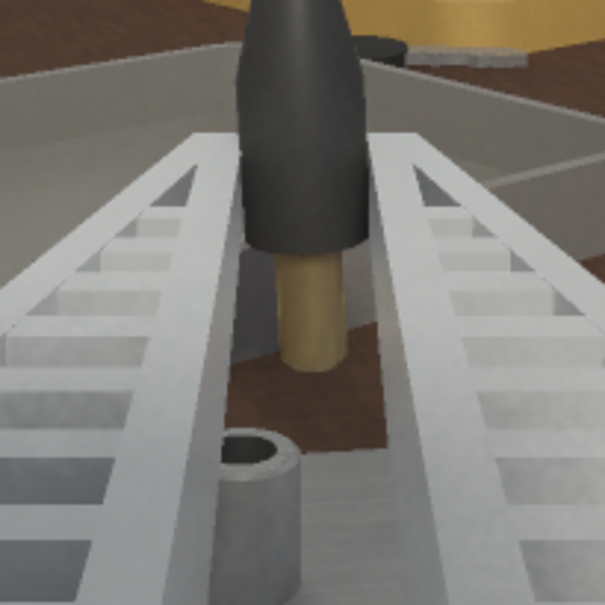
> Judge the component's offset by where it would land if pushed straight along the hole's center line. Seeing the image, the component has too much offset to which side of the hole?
The right

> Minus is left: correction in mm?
-6.1 mm

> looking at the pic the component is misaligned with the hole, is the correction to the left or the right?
to the left

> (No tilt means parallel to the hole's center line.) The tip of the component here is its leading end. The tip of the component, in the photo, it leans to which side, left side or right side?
right

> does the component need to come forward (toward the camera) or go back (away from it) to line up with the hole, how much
forward, 1.3 mm
